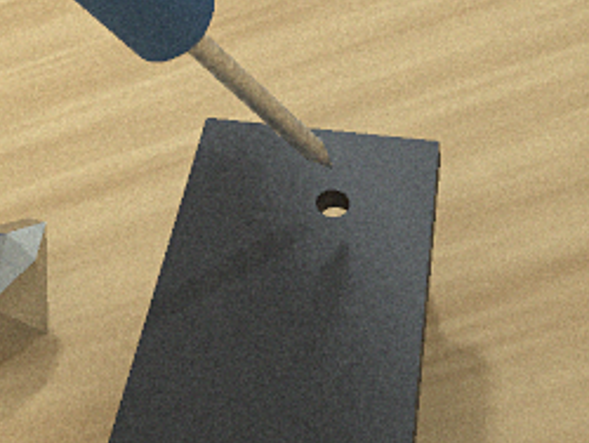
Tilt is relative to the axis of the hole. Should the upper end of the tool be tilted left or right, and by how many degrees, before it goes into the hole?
Right, 23.1 degrees
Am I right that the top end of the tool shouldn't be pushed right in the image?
No
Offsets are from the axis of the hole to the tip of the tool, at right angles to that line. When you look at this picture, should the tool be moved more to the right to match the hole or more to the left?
left
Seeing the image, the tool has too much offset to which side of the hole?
The right
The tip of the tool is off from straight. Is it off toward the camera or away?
away
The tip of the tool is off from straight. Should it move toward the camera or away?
toward
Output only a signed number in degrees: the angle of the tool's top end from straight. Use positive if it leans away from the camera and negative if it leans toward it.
-4.7
